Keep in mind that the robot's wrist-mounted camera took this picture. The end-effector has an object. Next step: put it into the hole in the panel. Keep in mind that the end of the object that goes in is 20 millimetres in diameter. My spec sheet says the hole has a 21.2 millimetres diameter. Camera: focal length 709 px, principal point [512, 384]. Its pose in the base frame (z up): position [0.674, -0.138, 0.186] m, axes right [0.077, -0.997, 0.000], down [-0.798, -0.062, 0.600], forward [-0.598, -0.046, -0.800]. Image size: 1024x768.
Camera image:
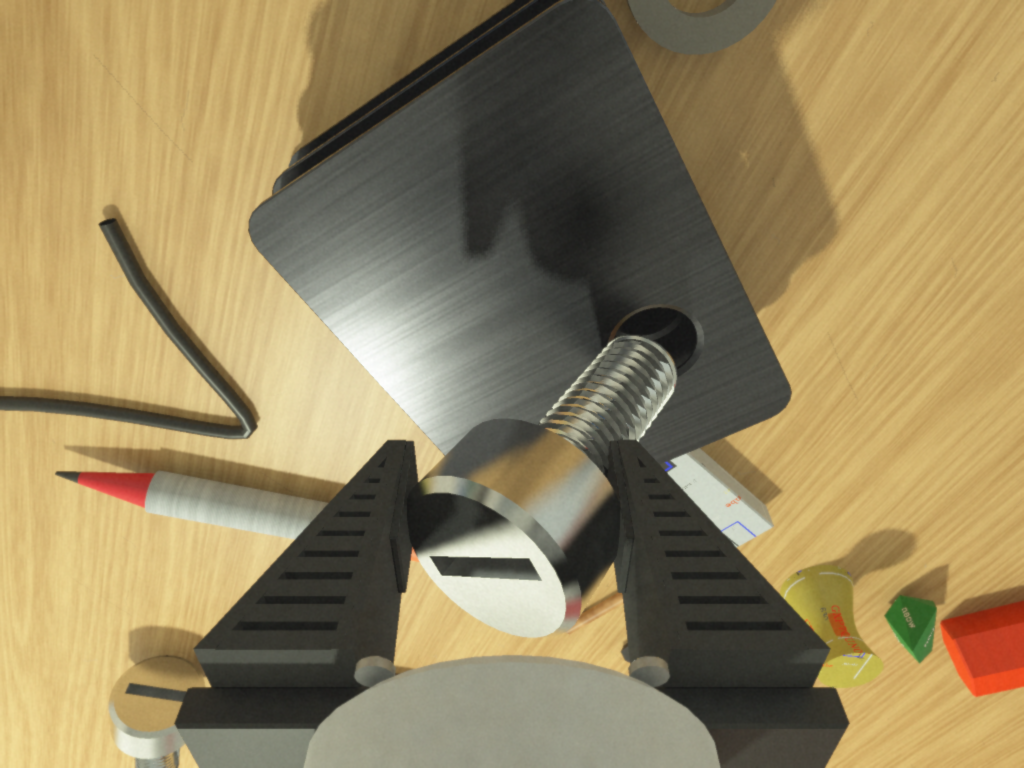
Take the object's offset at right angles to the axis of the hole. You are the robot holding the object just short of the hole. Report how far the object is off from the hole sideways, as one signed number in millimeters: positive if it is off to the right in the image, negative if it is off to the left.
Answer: -4.9 mm
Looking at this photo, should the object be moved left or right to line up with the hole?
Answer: It should be moved right.
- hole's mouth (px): [655, 345]
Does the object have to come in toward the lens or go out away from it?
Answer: in
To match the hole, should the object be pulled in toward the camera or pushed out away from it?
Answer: Pulled in
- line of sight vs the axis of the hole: 35.4°
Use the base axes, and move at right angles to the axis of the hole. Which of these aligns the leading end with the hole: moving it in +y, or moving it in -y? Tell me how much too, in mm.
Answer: 3.8 mm -y
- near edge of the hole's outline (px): [646, 311]
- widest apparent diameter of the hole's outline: 86 px
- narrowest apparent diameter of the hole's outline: 68 px
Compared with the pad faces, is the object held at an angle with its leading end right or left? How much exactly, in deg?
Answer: 31.6° right
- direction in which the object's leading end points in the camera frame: [0.52, -0.52, 0.68]
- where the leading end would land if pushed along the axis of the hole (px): [638, 356]
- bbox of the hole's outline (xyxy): [613, 309, 698, 379]
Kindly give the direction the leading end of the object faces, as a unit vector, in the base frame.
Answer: [0.05, -0.52, -0.85]
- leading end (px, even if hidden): [640, 368]
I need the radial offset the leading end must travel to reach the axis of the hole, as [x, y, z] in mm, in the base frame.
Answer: [3.7, -3.8, 0.0]
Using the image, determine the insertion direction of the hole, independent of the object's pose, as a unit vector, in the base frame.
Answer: [0.00, 0.00, -1.00]
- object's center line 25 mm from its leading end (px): [596, 424]
